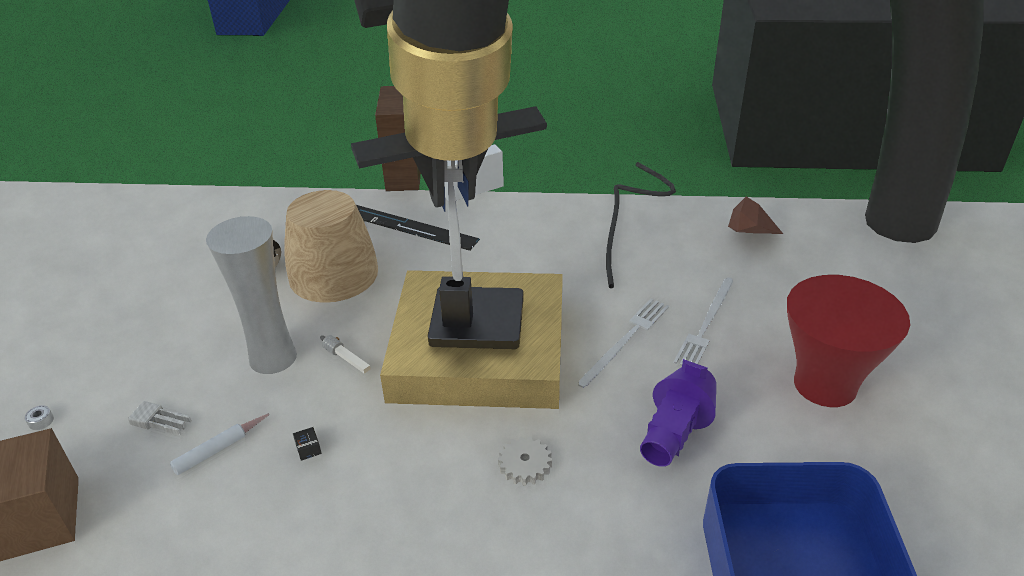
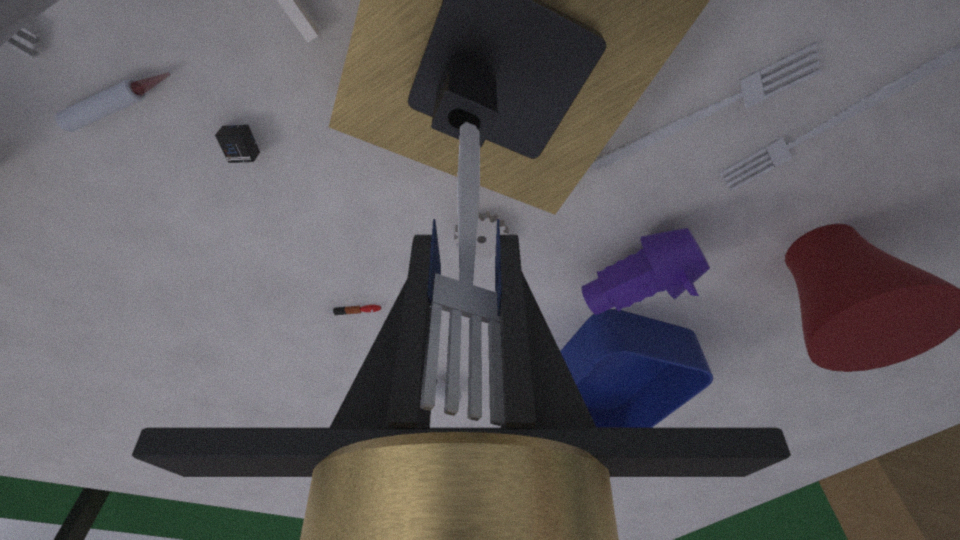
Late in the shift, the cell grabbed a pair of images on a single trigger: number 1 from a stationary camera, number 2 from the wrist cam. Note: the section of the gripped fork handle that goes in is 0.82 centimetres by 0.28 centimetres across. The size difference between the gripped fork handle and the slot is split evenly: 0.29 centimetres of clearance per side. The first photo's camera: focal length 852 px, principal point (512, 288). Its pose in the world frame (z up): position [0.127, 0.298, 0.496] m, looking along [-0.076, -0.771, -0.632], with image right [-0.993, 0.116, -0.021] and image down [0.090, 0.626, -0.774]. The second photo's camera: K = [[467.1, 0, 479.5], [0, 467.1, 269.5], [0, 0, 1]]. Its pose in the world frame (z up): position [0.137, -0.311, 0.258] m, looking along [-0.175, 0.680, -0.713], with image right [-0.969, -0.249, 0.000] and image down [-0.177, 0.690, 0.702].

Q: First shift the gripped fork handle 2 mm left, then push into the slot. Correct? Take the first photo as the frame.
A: Yes. It's already straight, so go ahead.
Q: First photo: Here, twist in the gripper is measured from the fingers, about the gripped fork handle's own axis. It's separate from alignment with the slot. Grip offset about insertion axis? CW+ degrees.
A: +25°
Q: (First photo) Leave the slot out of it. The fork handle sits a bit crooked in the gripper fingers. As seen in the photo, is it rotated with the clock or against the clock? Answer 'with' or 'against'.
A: with
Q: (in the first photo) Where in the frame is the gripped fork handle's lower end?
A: (458, 280)
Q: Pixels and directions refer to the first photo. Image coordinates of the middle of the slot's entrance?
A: (455, 283)
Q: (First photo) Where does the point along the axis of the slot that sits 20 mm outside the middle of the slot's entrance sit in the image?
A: (453, 263)
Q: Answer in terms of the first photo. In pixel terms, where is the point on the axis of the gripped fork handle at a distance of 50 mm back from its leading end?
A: (454, 227)
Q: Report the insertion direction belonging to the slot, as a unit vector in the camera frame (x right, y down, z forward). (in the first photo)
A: [0.02, 0.77, 0.63]
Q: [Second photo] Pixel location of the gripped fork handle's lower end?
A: (470, 125)
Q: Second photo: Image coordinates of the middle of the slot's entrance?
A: (464, 121)
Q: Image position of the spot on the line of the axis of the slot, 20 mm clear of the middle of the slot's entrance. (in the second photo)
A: (462, 146)
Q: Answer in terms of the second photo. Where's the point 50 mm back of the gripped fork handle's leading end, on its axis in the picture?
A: (468, 198)
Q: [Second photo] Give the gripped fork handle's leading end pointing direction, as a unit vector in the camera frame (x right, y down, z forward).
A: [0.00, -0.70, 0.72]
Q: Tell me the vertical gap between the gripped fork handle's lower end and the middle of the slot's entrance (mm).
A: 3 mm
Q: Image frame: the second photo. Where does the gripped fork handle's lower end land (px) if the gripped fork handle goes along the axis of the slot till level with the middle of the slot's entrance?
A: (470, 122)
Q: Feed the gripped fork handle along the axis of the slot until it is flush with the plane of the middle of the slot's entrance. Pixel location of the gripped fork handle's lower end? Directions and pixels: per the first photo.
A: (458, 283)
